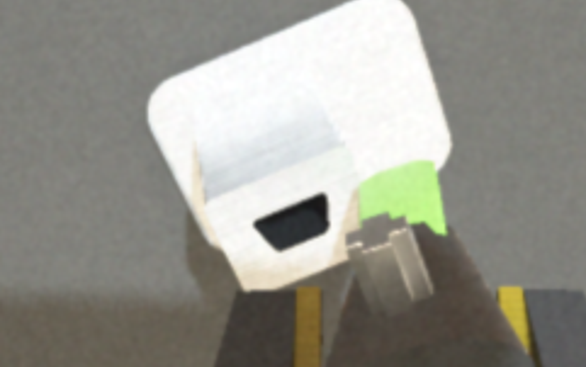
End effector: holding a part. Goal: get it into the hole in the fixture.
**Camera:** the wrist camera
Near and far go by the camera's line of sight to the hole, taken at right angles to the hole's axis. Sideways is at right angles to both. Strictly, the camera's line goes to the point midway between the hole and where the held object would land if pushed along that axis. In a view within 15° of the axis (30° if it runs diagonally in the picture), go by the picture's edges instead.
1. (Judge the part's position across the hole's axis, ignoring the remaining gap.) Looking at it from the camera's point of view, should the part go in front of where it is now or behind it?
behind
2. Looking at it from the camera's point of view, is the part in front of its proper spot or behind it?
front
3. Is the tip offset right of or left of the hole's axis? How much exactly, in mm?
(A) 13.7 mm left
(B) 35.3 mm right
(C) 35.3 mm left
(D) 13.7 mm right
D
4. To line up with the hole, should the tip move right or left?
Left
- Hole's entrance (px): (296, 224)
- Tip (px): (399, 175)
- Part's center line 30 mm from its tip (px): (414, 321)
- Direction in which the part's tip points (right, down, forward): [0.00, -0.63, 0.77]
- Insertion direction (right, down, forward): [-0.16, -0.56, 0.81]
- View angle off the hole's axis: 26 degrees
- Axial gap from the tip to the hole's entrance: 0.6 mm
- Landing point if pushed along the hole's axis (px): (398, 173)
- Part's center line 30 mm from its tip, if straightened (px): (467, 296)
